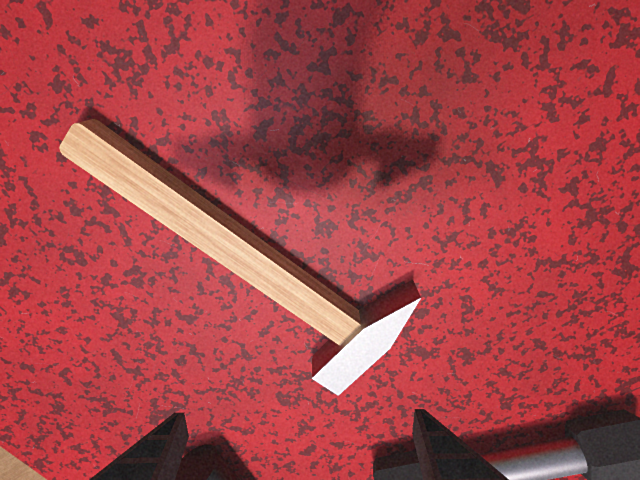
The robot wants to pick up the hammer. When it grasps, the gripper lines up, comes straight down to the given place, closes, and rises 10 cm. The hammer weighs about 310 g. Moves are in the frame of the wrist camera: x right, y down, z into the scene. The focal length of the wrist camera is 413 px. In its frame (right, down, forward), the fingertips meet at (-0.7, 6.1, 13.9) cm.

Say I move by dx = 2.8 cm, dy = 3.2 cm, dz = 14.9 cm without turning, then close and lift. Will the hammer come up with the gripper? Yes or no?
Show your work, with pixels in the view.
Open fingertips: (296, 374) and (405, 373)
Their height above the table: 0.5 cm
Way in: clear.
The fingers overlap it by 1.8 cm from their tips.
They meet a corner or a slope.
That's too steep for friction to hold.
Answer: No
